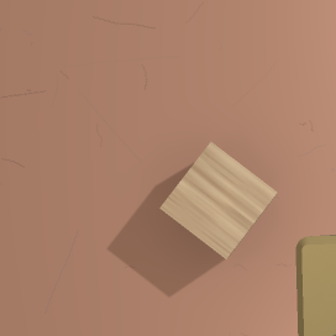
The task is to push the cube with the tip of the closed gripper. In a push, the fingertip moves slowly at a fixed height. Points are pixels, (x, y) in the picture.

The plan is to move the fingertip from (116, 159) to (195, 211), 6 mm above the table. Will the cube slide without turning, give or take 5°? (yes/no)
no
